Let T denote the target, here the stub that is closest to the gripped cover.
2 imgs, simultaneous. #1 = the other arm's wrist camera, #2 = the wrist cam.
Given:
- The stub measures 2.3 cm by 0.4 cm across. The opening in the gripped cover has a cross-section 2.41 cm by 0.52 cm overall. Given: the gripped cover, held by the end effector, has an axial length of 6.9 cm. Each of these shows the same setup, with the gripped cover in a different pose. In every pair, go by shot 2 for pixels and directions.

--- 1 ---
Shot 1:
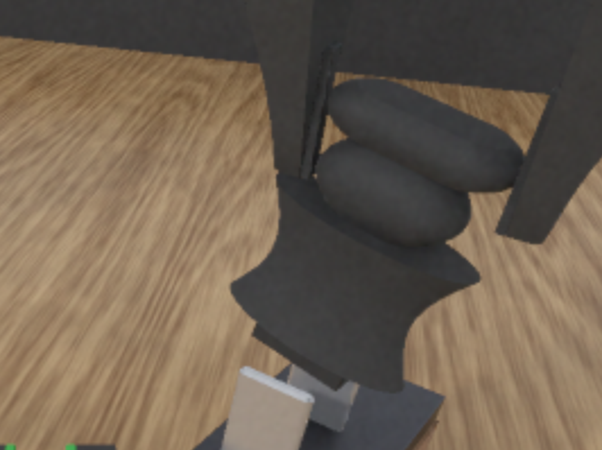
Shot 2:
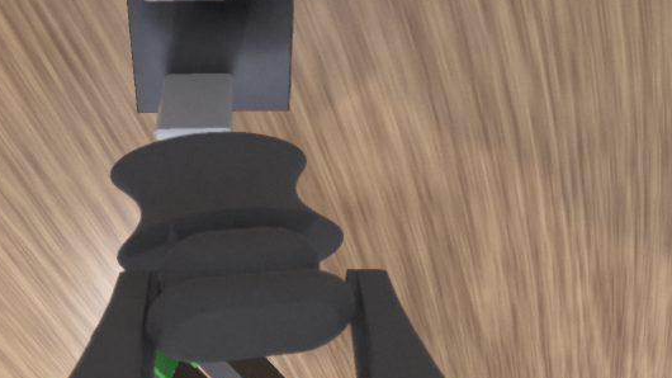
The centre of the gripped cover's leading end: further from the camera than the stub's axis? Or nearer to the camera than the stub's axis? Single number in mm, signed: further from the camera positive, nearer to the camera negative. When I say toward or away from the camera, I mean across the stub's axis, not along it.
-1.4

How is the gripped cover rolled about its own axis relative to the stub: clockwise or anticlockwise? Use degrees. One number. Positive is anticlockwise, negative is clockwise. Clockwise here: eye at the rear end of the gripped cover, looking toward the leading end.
-3

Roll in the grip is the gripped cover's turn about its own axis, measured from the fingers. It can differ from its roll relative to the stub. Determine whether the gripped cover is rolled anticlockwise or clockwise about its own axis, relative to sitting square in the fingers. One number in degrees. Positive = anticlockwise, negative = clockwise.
-3
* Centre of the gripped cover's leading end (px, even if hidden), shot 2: (205, 151)
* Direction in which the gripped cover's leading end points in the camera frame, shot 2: [-0.17, -0.68, 0.71]

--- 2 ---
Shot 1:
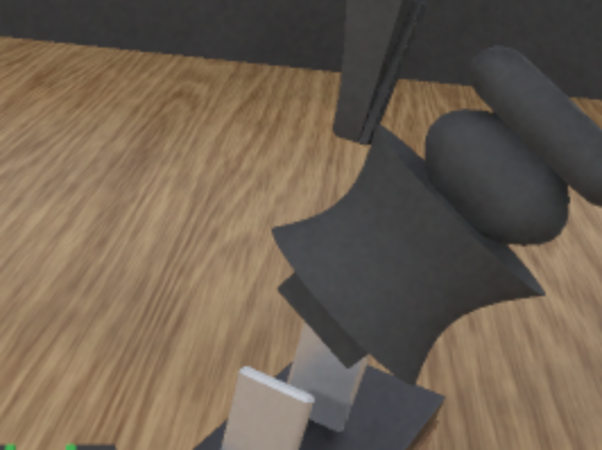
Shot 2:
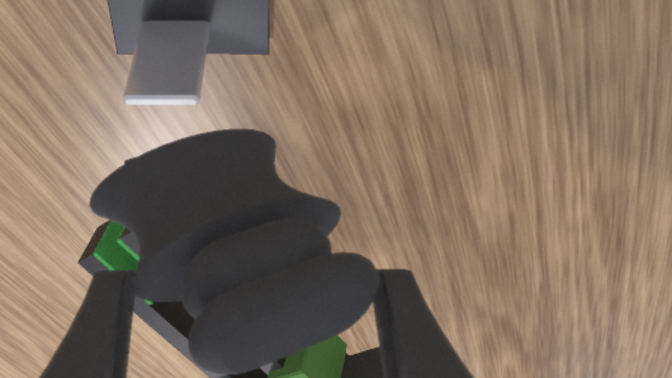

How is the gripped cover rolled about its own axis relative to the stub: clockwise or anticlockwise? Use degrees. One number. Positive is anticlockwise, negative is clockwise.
-1

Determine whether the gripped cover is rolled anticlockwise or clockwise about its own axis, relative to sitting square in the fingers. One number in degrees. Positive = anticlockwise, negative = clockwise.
3

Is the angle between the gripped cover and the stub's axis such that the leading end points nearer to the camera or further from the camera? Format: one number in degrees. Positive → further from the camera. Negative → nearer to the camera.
20
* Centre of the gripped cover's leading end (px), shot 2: (174, 158)
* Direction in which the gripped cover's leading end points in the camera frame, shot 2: [-0.42, -0.63, 0.65]

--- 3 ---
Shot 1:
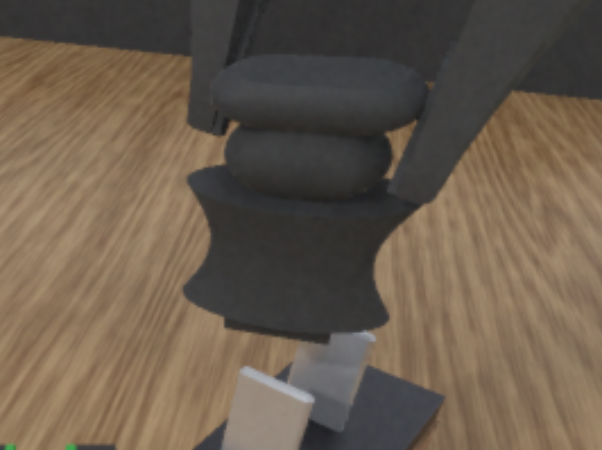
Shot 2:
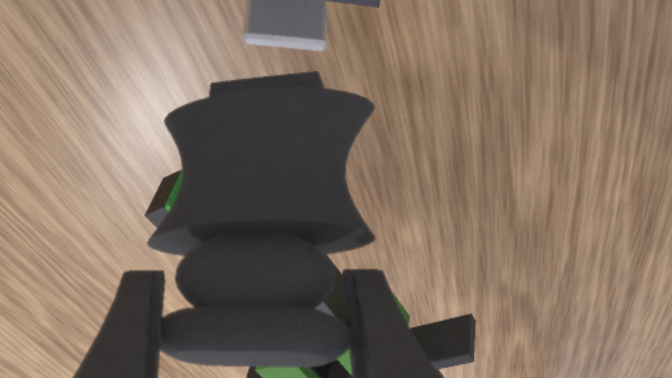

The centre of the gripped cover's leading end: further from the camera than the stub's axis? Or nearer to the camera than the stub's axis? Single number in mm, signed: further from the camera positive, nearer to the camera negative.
-0.3

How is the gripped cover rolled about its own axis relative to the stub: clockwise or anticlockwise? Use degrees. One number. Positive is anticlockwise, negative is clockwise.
20

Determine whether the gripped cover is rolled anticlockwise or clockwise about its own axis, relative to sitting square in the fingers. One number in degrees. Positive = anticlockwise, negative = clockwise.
17

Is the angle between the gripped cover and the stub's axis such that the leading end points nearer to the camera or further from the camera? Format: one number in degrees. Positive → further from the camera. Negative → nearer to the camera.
-11
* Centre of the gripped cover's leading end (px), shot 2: (267, 85)
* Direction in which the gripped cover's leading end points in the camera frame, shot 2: [0.08, -0.95, 0.30]
